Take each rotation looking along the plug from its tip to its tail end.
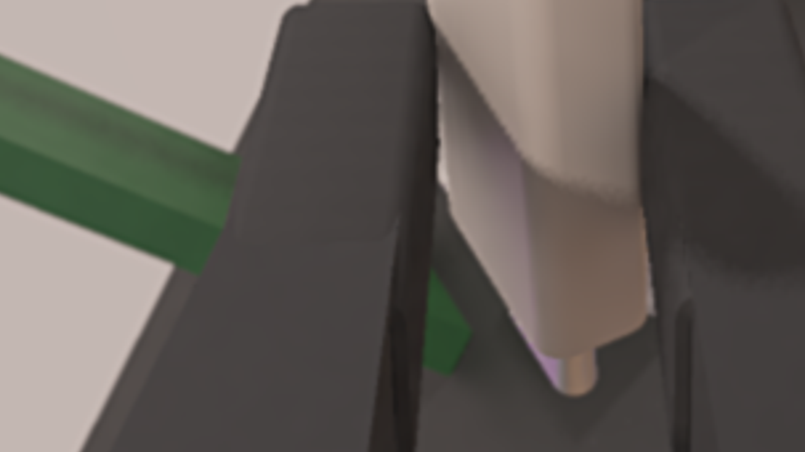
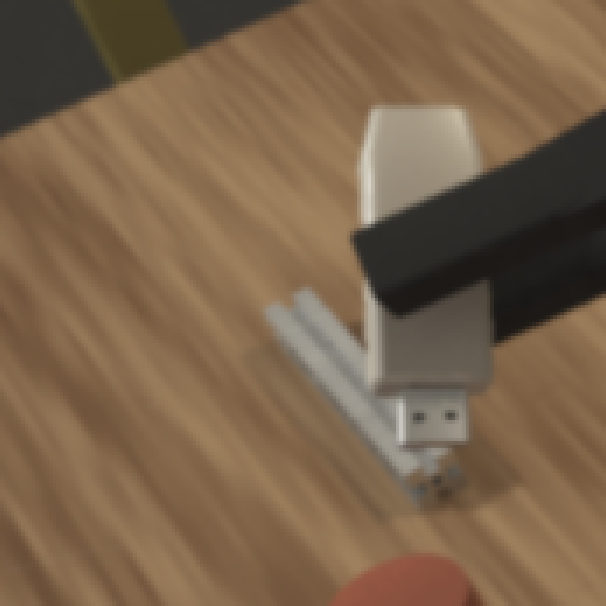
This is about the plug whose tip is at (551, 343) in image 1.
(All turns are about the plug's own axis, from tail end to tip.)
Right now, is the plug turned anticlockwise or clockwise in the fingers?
clockwise
